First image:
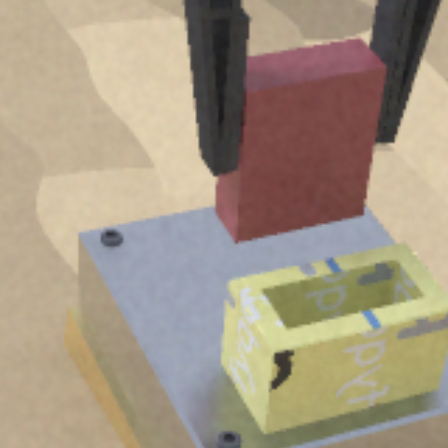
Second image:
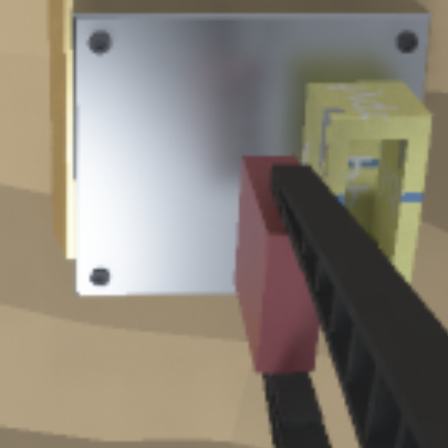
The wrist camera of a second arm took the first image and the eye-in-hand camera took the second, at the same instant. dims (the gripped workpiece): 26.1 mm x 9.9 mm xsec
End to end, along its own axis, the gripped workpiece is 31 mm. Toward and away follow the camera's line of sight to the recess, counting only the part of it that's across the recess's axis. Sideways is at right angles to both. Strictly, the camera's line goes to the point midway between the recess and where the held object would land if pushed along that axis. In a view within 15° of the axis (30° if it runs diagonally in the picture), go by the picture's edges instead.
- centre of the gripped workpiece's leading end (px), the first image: (289, 214)
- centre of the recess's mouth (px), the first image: (343, 293)
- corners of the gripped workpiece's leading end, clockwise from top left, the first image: (214, 212), (340, 186), (363, 216), (235, 244)
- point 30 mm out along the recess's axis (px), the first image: (367, 148)
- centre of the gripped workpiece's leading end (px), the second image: (264, 219)
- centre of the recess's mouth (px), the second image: (372, 206)
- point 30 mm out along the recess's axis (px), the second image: (416, 284)
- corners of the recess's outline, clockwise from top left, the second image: (350, 139), (408, 138), (392, 269), (336, 271)
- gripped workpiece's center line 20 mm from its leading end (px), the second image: (281, 272)
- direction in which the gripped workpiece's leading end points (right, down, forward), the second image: [0.06, -0.32, 0.95]
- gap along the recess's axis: 2.3 mm
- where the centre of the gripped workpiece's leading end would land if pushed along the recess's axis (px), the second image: (262, 214)
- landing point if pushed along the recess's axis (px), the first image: (288, 224)
